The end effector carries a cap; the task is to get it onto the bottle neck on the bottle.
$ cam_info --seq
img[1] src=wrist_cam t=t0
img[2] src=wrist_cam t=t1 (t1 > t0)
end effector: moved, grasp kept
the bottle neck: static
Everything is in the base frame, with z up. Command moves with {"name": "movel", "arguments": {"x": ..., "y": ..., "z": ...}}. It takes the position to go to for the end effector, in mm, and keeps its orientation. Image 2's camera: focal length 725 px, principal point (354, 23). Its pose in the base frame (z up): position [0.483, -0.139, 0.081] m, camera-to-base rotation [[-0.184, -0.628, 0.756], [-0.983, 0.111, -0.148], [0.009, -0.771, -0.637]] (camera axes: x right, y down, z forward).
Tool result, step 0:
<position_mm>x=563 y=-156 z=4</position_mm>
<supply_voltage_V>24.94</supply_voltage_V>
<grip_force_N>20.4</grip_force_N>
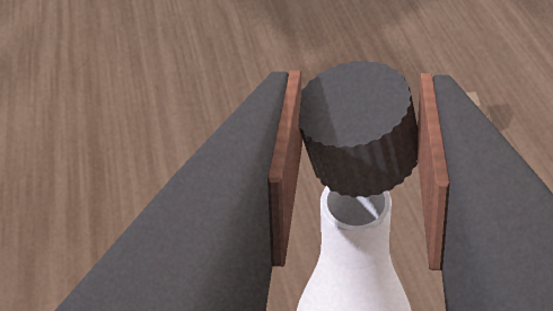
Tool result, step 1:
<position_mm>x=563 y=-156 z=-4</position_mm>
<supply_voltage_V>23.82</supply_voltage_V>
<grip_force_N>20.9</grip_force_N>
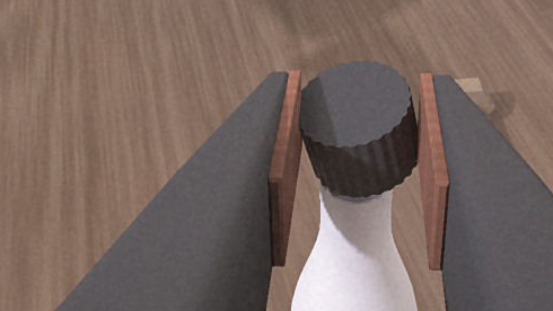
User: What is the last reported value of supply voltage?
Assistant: 23.82 V

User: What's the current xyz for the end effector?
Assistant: x=563 y=-156 z=-4

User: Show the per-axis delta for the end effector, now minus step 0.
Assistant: x=0 y=0 z=-8
